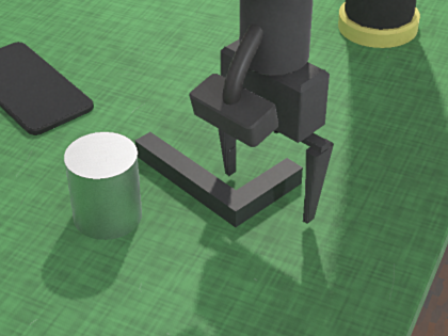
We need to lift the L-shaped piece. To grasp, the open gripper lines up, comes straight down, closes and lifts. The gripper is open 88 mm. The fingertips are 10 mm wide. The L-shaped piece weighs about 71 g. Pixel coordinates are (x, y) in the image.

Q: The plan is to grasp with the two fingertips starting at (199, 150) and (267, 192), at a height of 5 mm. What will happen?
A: A finger hits the L-shaped piece on the way in.
